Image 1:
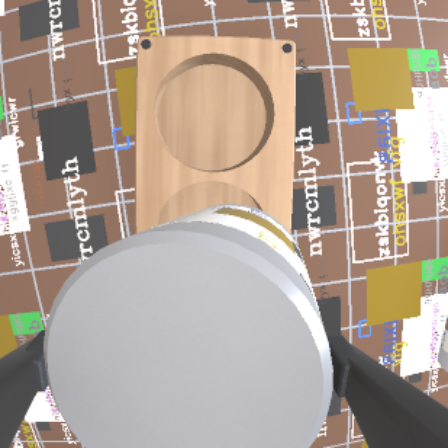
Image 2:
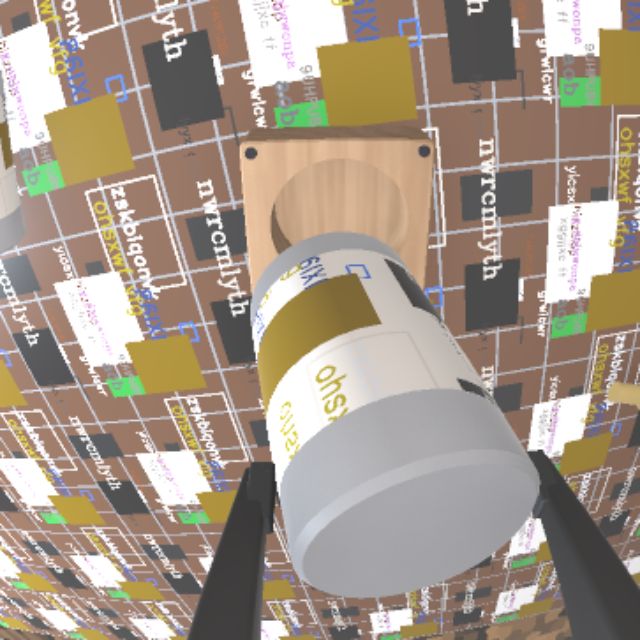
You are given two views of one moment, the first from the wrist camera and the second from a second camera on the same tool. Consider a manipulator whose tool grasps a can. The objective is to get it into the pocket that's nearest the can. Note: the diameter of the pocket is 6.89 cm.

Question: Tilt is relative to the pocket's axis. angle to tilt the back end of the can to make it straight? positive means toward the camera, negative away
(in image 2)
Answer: +4.2°
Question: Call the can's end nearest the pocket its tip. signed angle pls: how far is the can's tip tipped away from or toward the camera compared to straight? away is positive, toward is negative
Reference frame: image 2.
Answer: -4.2°
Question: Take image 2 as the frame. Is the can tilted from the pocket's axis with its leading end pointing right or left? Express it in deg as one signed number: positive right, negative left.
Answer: -10.4
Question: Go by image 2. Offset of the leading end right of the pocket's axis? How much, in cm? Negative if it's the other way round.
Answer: -0.6
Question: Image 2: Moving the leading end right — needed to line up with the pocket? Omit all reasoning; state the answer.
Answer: Yes
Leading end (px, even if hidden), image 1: (231, 276)
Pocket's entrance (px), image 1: (211, 240)
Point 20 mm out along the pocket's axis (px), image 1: (212, 247)
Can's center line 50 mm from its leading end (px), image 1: (213, 313)
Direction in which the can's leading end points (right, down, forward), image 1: [0.15, -0.17, 0.97]
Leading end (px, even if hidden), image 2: (332, 304)
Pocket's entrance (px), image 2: (340, 226)
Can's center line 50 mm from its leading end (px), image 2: (369, 399)
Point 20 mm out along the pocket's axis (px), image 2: (342, 242)
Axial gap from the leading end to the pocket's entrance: 7.5 cm
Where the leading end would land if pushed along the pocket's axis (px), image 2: (328, 227)
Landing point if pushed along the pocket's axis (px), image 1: (222, 240)
